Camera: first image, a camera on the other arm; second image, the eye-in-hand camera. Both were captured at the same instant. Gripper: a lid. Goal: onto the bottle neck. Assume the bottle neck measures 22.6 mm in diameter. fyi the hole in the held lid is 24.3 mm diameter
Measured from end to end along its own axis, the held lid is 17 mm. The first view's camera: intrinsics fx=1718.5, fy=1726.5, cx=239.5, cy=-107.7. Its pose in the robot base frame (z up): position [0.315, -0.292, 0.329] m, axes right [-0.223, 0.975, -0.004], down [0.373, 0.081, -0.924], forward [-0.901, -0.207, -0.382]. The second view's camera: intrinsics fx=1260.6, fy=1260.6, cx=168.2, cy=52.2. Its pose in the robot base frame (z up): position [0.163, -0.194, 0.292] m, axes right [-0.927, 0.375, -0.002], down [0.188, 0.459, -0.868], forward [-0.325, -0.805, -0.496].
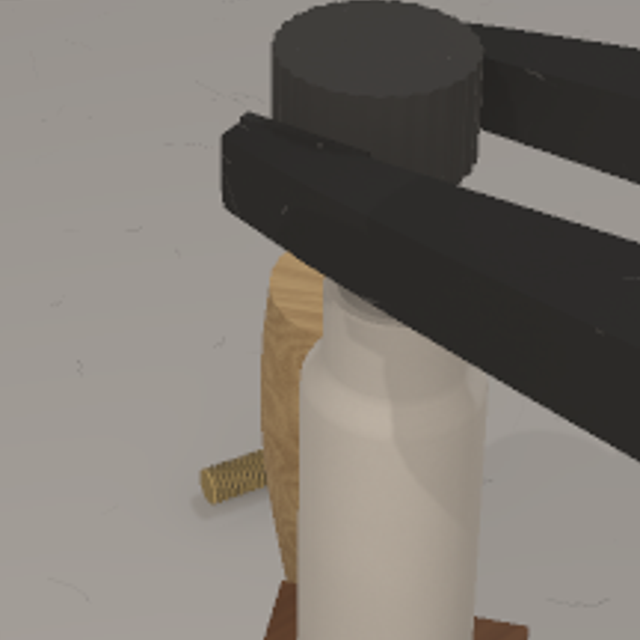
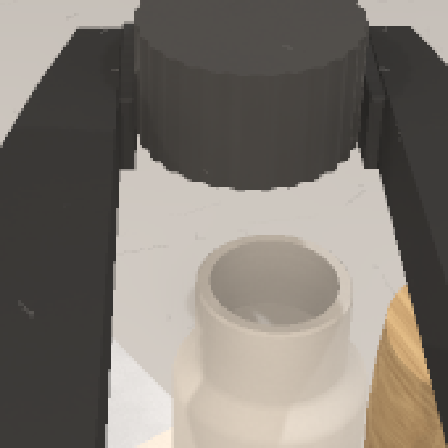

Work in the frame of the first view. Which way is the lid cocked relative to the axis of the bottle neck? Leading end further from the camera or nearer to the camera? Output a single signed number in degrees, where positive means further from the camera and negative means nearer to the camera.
0

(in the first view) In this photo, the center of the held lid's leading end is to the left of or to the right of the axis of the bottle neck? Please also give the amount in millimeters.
4.1 mm left

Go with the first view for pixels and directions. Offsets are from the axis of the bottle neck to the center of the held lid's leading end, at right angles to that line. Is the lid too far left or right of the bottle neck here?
left

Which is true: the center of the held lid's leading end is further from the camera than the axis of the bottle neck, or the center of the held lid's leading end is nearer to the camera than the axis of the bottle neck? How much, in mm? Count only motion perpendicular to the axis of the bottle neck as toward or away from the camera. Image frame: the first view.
2.9 mm nearer

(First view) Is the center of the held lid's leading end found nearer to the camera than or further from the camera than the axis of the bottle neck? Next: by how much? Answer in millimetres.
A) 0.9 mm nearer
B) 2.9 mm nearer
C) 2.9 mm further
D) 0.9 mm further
B
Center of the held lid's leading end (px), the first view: (374, 147)
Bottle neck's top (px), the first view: (397, 283)
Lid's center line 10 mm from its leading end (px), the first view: (376, 86)
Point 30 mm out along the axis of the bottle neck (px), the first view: (403, 109)
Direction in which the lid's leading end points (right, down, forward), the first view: [0.00, 0.92, 0.38]
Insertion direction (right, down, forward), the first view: [0.00, 0.92, 0.38]
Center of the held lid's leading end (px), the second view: (247, 125)
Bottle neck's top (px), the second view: (274, 281)
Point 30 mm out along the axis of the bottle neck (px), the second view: (283, 103)
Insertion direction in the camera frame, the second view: [0.00, 0.87, 0.50]
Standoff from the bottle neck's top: 25.1 mm
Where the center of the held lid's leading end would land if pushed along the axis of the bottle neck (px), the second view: (242, 271)
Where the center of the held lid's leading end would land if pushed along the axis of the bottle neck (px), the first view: (370, 292)

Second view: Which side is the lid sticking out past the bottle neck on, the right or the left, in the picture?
left
